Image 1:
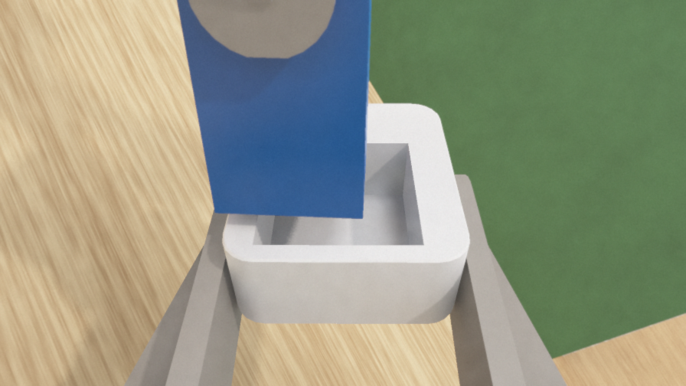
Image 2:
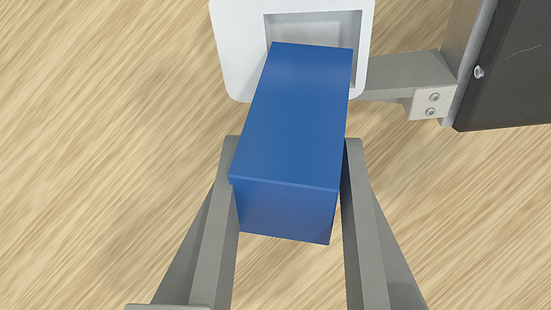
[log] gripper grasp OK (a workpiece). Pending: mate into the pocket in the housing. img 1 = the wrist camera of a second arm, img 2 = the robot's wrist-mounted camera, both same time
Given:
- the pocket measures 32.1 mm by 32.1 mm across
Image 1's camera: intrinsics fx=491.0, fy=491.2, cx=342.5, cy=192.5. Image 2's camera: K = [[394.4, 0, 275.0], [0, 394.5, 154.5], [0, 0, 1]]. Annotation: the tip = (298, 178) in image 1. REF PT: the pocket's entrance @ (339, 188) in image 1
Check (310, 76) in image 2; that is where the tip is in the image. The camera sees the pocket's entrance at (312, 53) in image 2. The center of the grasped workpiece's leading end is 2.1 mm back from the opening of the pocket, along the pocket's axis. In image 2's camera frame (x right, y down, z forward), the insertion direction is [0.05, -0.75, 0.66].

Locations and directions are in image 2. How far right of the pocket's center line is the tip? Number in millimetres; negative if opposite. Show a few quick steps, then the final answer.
Tip at (310, 76), pocket at (312, 53)
Gap along the axis ≈ 2.1 mm
Pushed straight in, it lands at (310, 73)
Its miss has a component of 2.6 px left
Scale that way ≈ 2.77 px/mm
Offset = 2.6 / 2.77 = 0.9 mm
Final answer: -0.9
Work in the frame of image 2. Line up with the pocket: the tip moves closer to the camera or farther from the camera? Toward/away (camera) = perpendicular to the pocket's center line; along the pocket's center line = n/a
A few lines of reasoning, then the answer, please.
Image 2: tip at (310, 76), pocket at (312, 53)
Image 1: tip at (298, 178), pocket at (339, 188)
Let g be the gap along the axis, d the offset away from image 2's camera, and s the offset to the right in image 2
s ≈ -1.0 mm
In image 2 it looks 8.1 mm out along the axis: 0.57 g + 0.82 d = 8.1
In image 1 it looks 2.2 mm out along the axis: 0.75 g - 0.66 s = 2.2
Solving: g = 2.1 mm, d = 8.5 mm
Final answer: closer
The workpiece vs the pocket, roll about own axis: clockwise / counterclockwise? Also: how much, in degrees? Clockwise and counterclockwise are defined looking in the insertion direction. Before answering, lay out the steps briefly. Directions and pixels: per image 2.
Across its tip, its midline runs from (274, 73) to (347, 80)
Matched to the pocket, that would run from (274, 74) to (347, 78)
So it's rolled about 3° clockwise
Final answer: clockwise, 3°
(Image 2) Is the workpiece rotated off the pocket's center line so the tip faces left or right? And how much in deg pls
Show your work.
Tip at (310, 76)
50 mm back along its center line: (288, 185)
If it were straight, that would be at (312, 186)
The difference has a component of 24.3 px left
At about 3.51 px/mm, that's 24.3 / 3.51 = 6.9 mm
Its back end leans asin(6.9 / 50) = 8° that way, so its tip points right
Final answer: right, 8°
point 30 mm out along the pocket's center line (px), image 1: (337, 56)
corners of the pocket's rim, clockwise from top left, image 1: (271, 143), (408, 143), (424, 245), (252, 245)
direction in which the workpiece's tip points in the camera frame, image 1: [0.00, 0.83, 0.56]
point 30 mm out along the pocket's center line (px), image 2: (314, 111)
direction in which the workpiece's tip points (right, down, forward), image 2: [0.18, -0.75, 0.64]
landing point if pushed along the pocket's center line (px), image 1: (299, 185)
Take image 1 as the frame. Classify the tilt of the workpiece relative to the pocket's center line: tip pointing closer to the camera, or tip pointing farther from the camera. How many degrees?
closer, 8°
